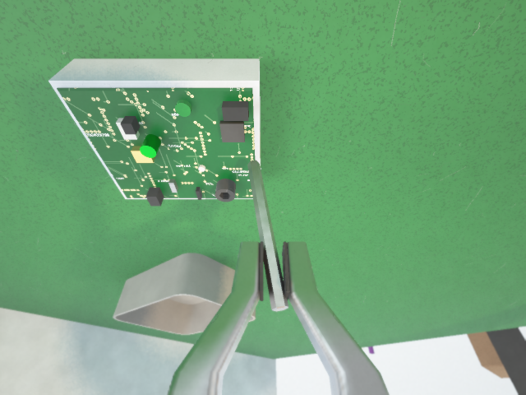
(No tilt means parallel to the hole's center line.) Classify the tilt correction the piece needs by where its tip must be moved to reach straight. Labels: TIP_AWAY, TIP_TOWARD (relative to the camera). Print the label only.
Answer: TIP_AWAY
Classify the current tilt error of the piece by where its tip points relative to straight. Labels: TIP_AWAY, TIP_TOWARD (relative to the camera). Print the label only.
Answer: TIP_TOWARD
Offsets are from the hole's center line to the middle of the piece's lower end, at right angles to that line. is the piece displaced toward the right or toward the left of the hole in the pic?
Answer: toward the right
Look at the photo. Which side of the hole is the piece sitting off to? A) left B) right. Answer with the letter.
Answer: B
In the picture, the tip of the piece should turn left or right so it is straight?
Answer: right
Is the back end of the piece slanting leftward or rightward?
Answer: It slants rightward.
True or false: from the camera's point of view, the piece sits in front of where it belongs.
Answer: True
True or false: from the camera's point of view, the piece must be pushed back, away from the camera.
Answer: True
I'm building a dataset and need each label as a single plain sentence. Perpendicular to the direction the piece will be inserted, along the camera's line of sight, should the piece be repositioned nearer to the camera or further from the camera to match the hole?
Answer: It should be repositioned further from the camera.
